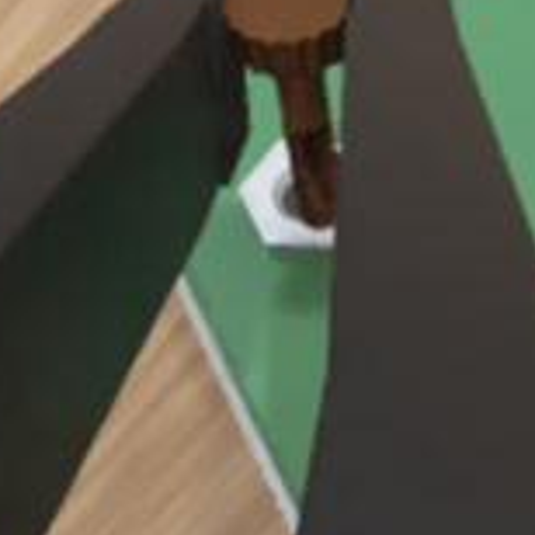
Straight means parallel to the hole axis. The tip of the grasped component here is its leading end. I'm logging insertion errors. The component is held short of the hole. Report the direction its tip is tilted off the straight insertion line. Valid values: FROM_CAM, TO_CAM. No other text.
TO_CAM

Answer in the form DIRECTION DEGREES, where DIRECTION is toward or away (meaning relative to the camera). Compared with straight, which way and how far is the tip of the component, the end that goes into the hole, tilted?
toward 10

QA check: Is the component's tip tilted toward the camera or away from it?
The tip is tilted 10° toward the camera.

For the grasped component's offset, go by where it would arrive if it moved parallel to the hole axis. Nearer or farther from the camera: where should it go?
farther

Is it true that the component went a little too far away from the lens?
No

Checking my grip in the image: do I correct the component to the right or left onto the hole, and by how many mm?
Left, 1.4 mm
